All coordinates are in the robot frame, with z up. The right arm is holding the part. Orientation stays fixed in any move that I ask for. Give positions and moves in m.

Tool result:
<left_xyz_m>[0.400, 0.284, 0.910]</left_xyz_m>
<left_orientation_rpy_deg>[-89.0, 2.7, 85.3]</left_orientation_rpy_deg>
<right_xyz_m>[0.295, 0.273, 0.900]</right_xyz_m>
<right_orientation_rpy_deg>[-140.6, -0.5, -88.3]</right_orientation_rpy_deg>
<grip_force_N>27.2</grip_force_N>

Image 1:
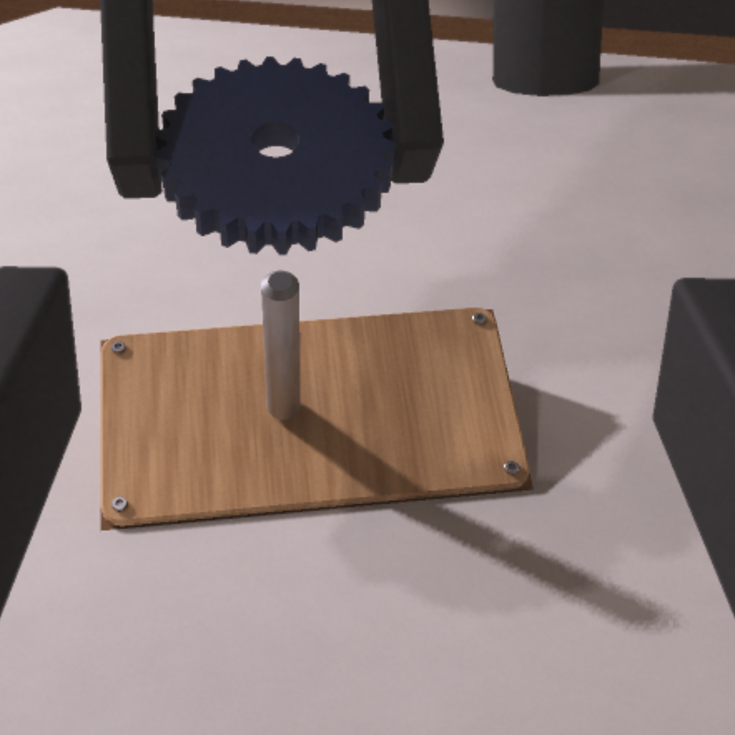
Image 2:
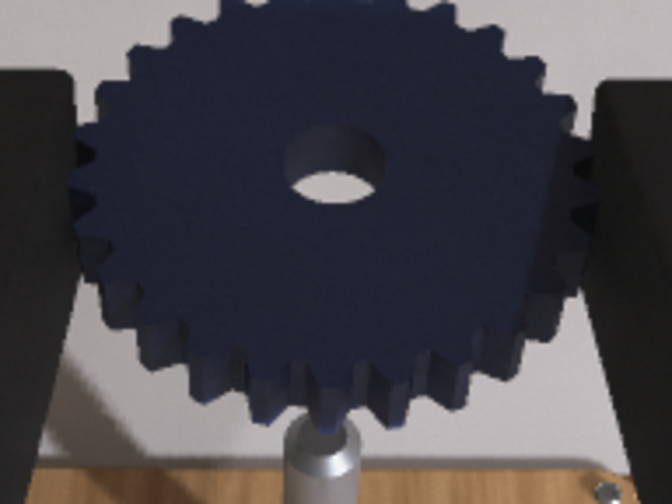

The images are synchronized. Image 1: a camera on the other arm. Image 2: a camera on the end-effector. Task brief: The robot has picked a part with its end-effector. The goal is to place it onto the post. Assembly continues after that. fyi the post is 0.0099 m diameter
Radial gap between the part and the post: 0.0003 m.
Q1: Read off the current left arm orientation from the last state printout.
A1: [-89.0, 2.7, 85.3]
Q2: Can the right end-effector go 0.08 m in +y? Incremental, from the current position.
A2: [0.000, 0.080, 0.000]
